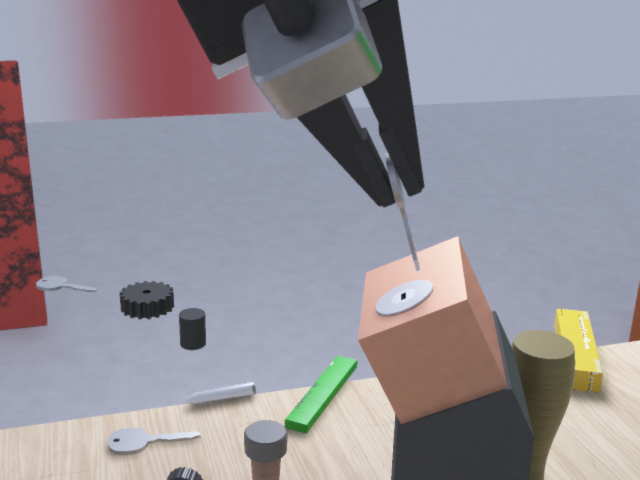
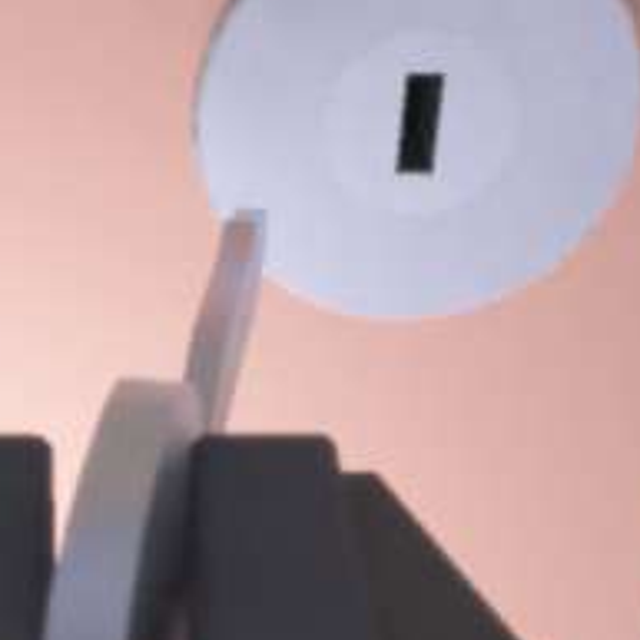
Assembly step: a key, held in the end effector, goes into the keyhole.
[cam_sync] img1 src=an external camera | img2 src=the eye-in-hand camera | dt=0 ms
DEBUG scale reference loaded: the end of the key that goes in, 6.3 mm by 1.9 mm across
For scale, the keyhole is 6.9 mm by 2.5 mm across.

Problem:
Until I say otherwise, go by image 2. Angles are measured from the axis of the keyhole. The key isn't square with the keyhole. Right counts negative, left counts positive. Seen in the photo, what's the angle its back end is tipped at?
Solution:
9.7°

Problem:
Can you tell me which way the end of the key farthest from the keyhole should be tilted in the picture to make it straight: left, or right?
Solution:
Right

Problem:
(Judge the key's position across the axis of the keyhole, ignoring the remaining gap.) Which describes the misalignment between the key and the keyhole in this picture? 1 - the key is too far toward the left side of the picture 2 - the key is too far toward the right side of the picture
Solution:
1
